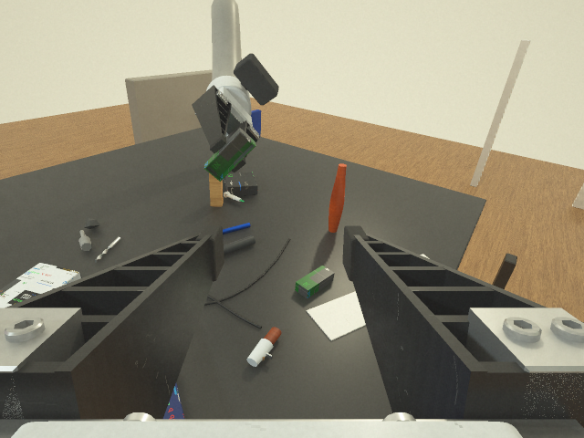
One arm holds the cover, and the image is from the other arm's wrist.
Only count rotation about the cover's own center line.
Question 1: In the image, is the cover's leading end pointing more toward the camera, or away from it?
Toward
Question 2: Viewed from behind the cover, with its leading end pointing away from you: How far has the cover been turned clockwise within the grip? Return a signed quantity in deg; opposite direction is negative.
5
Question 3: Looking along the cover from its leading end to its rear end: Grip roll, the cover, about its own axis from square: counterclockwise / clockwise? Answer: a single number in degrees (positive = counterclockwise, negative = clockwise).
5
